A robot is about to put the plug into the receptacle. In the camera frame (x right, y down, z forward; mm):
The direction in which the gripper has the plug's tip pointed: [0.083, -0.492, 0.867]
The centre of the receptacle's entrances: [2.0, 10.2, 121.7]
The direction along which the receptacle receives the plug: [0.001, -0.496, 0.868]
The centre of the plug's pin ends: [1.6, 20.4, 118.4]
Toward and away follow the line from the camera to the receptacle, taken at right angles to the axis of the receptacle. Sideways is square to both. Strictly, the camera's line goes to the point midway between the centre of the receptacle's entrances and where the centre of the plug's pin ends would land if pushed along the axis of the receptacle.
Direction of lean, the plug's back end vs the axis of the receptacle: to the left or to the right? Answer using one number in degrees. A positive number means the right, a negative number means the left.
-5
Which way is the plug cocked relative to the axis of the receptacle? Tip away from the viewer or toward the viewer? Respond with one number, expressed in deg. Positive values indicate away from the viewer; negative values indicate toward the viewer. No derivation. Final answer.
0
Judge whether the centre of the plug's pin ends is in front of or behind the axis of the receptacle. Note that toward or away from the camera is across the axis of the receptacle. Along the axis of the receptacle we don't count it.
behind
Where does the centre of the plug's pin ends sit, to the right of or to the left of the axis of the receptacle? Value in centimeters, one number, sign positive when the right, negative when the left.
-0.06
